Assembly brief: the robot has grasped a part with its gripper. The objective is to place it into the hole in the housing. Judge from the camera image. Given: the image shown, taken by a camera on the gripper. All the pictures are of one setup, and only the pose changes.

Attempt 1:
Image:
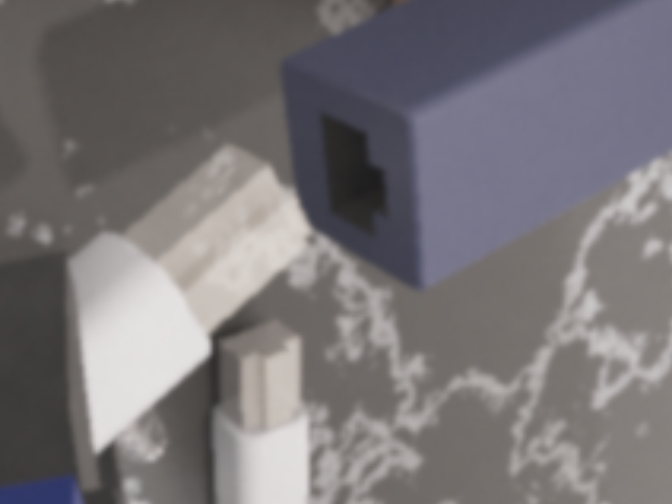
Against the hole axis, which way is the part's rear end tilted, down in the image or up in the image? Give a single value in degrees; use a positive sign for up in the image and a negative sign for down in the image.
-14

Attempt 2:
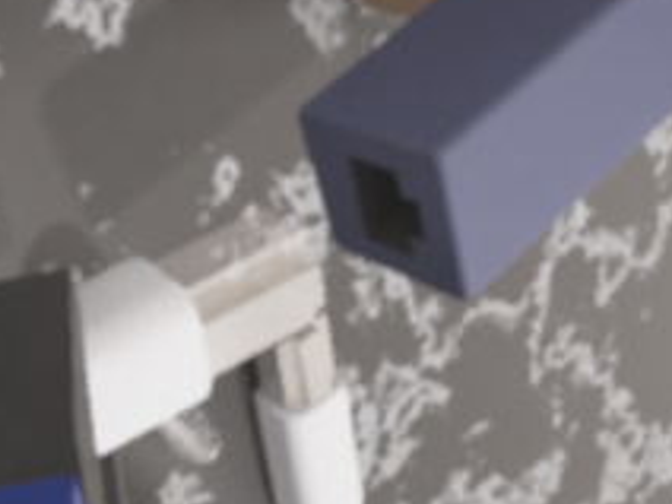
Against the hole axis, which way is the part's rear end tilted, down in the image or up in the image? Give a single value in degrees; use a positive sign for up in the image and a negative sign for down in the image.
12

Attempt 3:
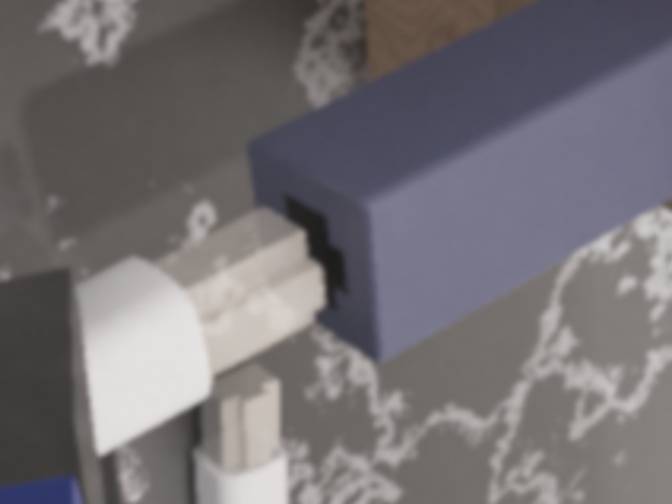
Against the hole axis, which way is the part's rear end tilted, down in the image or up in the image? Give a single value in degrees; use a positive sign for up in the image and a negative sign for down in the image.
0
